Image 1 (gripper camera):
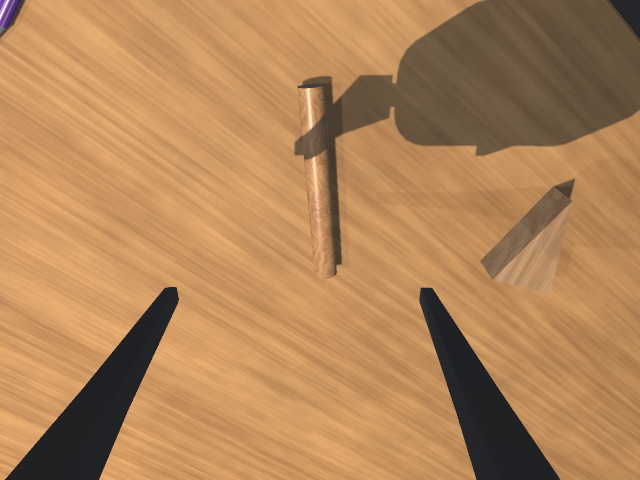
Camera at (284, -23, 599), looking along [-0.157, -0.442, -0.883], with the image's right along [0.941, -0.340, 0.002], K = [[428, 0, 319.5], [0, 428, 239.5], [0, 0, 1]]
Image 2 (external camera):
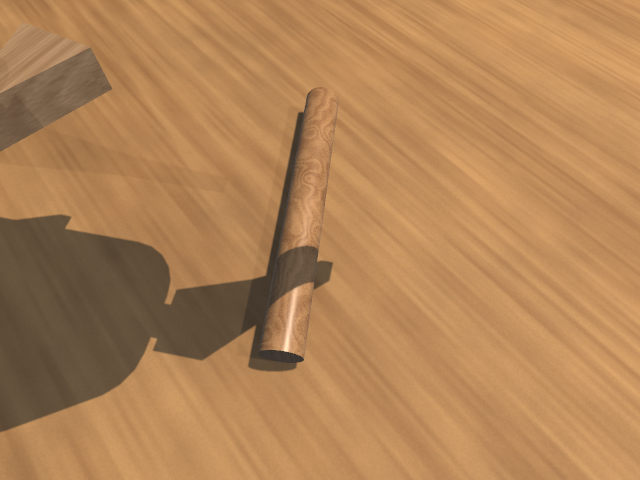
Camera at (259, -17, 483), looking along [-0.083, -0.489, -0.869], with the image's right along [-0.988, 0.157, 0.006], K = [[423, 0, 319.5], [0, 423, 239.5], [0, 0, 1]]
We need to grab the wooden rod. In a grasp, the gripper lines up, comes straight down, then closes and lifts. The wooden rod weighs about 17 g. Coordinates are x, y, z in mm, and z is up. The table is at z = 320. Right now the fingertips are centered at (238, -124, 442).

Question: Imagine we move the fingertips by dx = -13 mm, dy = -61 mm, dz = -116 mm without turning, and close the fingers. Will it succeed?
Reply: Yes
